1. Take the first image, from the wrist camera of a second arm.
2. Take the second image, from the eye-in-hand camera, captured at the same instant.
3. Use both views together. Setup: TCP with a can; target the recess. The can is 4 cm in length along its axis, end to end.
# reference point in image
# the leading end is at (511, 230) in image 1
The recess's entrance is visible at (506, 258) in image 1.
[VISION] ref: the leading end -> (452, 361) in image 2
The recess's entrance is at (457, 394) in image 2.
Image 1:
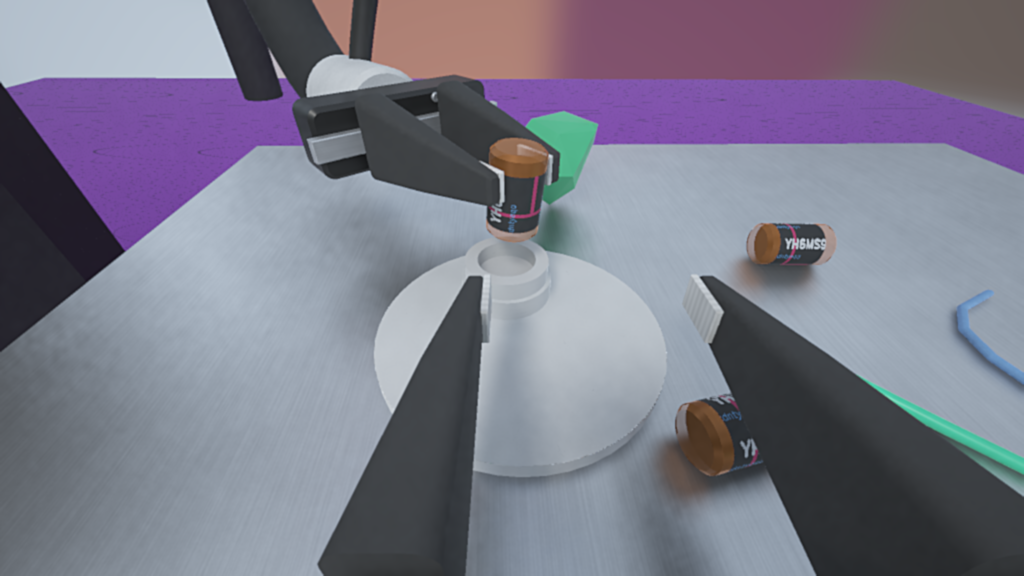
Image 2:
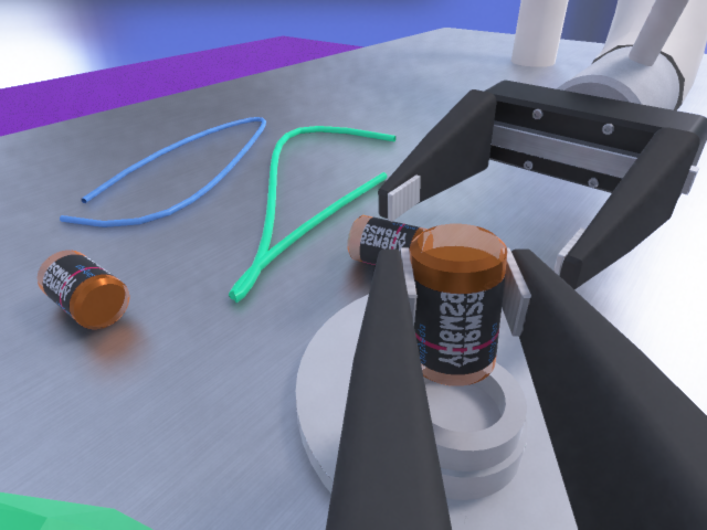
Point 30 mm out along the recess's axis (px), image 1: (506, 203)
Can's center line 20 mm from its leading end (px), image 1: (515, 191)
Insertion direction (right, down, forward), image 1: [-0.01, 0.77, 0.64]
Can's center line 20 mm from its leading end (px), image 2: (454, 305)
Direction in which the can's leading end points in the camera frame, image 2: [0.06, 0.86, 0.50]
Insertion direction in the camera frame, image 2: [0.00, 0.84, 0.54]
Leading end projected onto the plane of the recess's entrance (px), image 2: (447, 395)
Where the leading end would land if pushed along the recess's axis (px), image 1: (511, 255)
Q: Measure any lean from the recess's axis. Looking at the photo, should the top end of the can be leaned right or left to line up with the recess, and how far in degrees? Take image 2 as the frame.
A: Right, 4°
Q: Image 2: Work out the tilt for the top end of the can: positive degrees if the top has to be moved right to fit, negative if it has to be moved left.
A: +4°
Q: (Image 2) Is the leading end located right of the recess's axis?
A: No
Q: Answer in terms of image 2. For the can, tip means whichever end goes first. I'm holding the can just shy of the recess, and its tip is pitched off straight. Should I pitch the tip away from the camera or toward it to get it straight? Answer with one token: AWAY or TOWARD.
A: AWAY
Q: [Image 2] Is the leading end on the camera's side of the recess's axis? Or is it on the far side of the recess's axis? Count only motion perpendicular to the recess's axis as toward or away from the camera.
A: Camera's side
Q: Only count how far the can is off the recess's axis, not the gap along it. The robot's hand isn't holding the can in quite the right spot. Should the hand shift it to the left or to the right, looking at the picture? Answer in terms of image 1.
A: It should shift it to the left.
